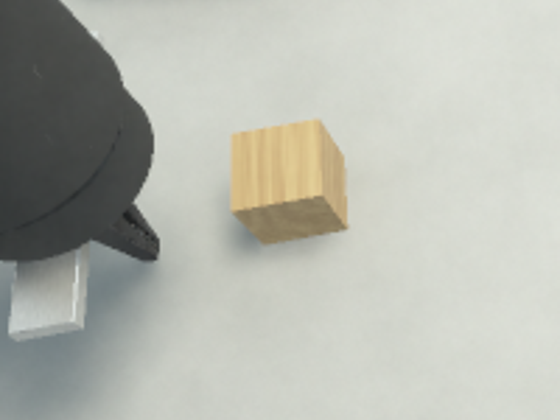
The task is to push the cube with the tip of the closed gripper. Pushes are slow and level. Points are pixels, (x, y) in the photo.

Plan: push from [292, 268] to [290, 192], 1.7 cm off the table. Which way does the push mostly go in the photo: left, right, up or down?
up

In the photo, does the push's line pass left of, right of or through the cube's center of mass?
Through it

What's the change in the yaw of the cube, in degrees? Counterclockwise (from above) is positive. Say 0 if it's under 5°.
0
